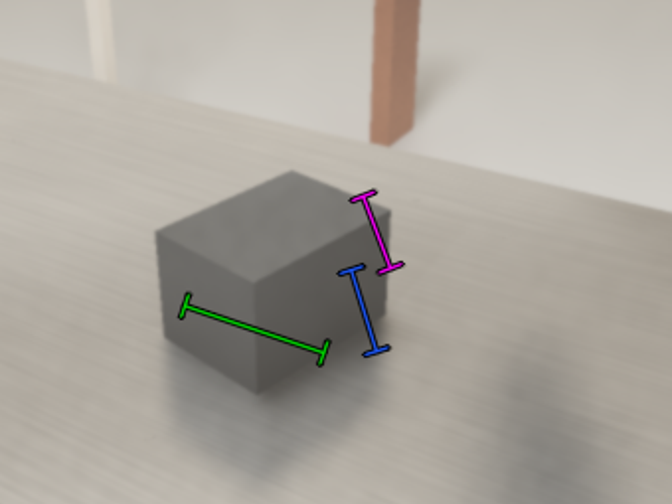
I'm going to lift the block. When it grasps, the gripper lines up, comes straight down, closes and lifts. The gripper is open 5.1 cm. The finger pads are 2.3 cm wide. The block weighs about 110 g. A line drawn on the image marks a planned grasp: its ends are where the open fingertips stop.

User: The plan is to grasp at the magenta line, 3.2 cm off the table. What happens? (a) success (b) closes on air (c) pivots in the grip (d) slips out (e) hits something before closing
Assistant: d
